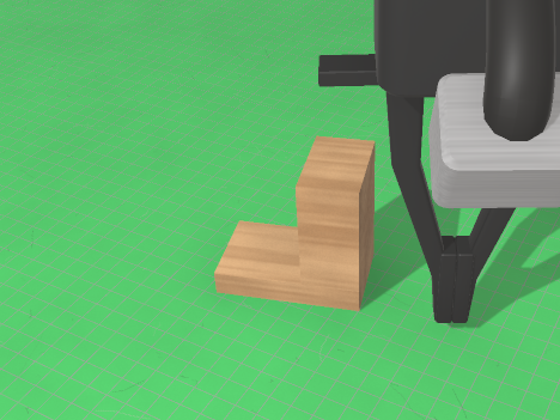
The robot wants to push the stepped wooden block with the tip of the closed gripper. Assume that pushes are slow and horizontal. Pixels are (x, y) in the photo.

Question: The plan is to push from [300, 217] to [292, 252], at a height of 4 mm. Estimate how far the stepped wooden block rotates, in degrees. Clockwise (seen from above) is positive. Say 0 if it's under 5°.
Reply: -13
